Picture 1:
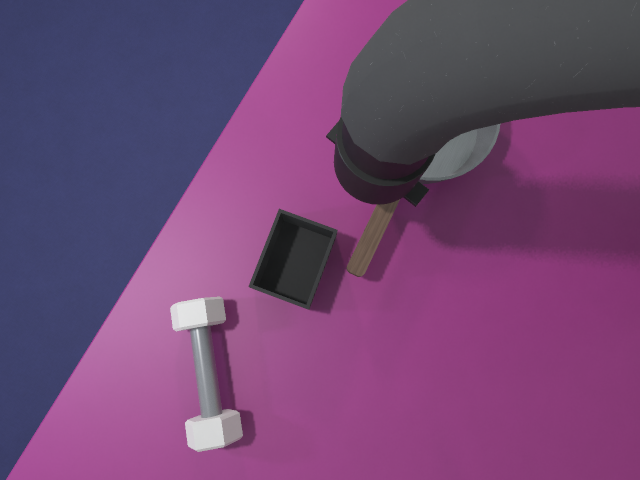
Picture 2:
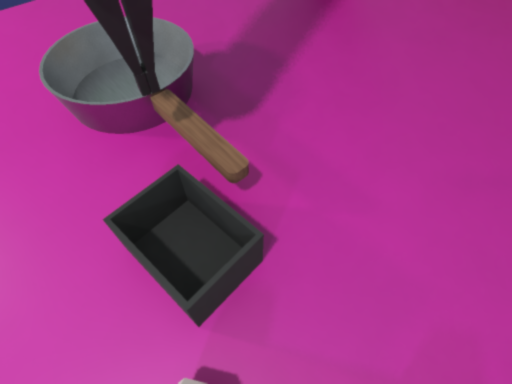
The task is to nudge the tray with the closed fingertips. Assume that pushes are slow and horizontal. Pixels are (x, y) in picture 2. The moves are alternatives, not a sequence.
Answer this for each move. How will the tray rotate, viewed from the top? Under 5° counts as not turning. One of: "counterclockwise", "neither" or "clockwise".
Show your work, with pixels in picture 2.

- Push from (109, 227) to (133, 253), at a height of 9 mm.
Center of mass: (189, 244)
Looking along the push, its line passes 35 mm right of the center of mass.
Pushing on the right turns it counterclockwise.
Answer: counterclockwise

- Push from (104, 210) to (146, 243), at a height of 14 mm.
Center of mass: (189, 244)
Looking along the push, its line passes 19 mm right of the center of mass.
Pushing on the right turns it counterclockwise.
Answer: counterclockwise

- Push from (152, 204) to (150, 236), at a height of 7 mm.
Center of mass: (189, 244)
Looking along the push, its line passes 35 mm right of the center of mass.
Pushing on the right turns it counterclockwise.
Answer: counterclockwise

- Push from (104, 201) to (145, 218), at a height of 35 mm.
Center of mass: (189, 244)
Looking along the push, its line passes 1 mm left of the center of mass.
That leaves almost no lever to turn it.
Answer: neither

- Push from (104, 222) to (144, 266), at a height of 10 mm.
Center of mass: (189, 244)
Looking along the push, its line passes 36 mm right of the center of mass.
Pushing on the right turns it counterclockwise.
Answer: counterclockwise
